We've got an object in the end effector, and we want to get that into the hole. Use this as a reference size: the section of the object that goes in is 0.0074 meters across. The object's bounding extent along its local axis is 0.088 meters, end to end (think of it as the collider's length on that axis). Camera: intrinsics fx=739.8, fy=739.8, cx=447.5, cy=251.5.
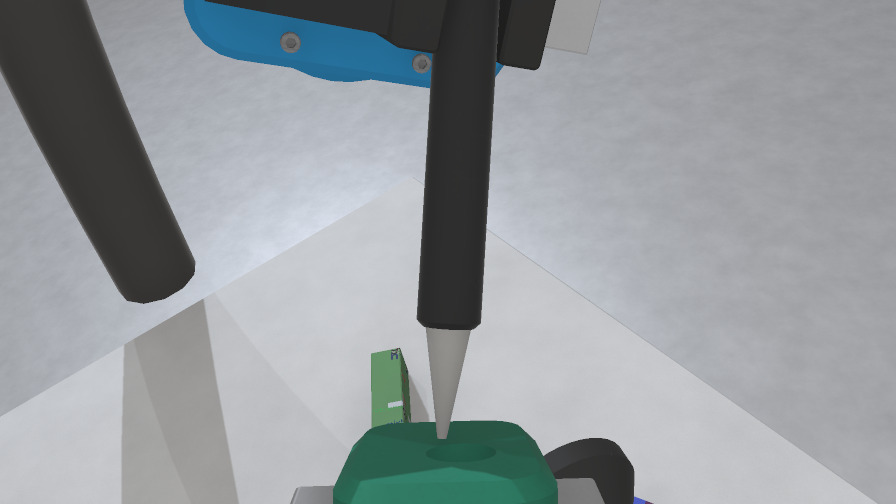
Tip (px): [441, 438]
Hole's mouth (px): [461, 452]
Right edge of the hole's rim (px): [496, 451]
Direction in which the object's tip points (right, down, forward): [-0.06, 1.00, -0.01]

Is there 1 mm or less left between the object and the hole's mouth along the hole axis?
Yes
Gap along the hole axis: 0.4 mm
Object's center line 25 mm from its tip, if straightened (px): [437, 282]
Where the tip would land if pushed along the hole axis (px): [441, 440]

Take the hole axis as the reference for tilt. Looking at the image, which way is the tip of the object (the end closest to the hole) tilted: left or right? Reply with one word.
left

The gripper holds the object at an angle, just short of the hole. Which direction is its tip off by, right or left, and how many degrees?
Left, 5 degrees

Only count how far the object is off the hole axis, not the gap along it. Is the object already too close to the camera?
No

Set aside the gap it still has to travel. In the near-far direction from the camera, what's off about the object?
It's too far from the camera.
